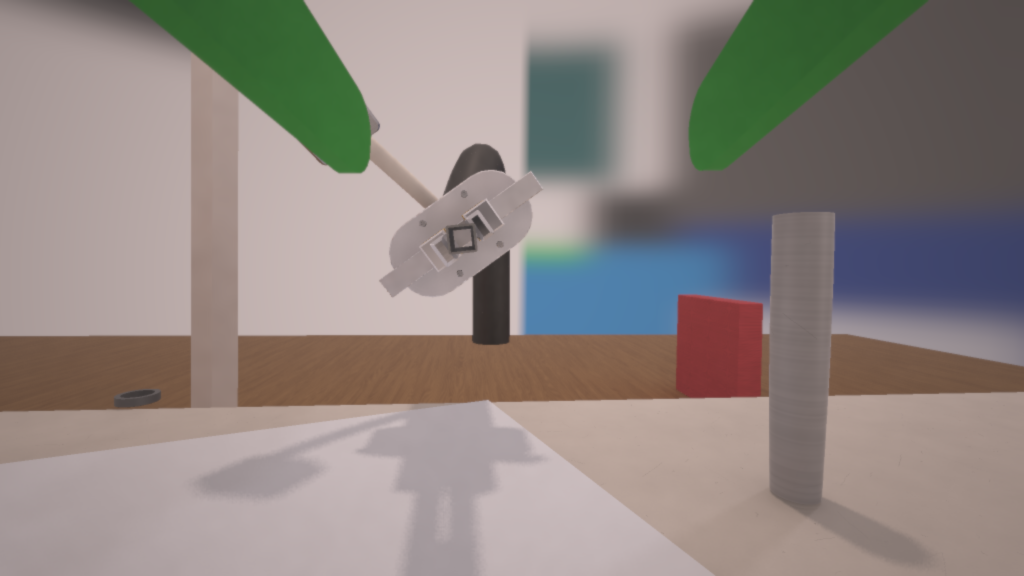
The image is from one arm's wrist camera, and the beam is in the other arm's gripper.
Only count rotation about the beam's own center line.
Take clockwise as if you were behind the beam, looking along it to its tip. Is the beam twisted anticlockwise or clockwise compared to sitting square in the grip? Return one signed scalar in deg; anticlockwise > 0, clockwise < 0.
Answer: 30
